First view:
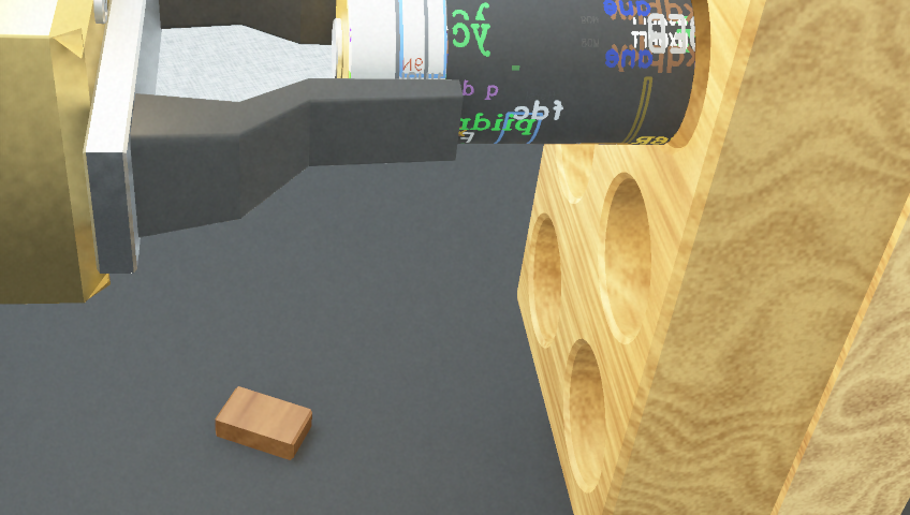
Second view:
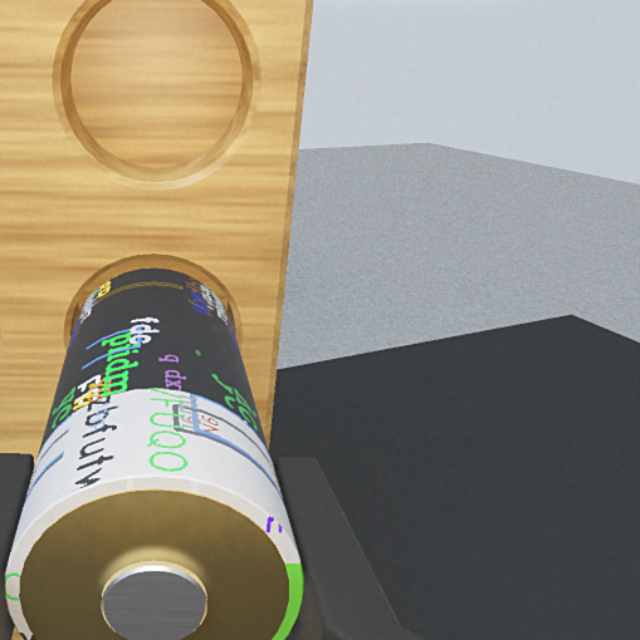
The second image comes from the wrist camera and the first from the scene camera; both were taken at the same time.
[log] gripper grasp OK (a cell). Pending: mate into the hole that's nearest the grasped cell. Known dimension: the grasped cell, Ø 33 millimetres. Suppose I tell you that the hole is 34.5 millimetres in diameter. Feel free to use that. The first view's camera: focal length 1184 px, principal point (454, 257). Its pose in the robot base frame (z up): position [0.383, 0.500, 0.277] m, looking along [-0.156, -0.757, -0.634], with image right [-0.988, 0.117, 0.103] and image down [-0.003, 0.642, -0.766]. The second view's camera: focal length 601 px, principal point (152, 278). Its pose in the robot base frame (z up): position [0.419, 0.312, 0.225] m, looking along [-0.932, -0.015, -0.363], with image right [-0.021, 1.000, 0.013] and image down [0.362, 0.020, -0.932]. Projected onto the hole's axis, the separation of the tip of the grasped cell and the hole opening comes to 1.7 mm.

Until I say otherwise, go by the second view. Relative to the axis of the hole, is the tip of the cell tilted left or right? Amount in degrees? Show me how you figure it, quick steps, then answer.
Tip at (153, 342)
50 mm back along its center line: (154, 524)
If it were straight, that would be at (152, 524)
The difference has a component of 1.4 px right
At about 7.87 px/mm, that's 1.4 / 7.87 = 0.2 mm
Its rear end leans asin(0.2 / 50) = 0° that way
Final answer: 0 degrees
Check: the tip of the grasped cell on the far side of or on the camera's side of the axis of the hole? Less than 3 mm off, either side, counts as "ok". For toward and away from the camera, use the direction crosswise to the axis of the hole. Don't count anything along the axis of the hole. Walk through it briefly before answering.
The second view: tip at (153, 342), hole at (153, 338)
The first view: tip at (664, 57), hole at (673, 56)
Let g be the gap along the axis, d the offset away from the second view's camera, and s the offset to the right in the second view
s ≈ 0.0 mm
In the second view it looks 0.9 mm out along the axis: 0.45 g + 0.89 d = 0.9
In the first view it looks 1.6 mm out along the axis: 0.94 g + 0.17 d - 0.3 s = 1.6
Solving: g = 1.7 mm, d = 0.2 mm
Final answer: ok
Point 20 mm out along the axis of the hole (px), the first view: (570, 54)
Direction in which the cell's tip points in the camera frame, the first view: [0.98, -0.01, 0.17]
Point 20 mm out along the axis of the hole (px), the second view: (152, 389)
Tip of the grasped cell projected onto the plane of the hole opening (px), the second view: (153, 339)
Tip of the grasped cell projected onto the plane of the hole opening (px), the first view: (673, 57)
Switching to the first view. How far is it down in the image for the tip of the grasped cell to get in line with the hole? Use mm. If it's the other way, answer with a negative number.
-0.2
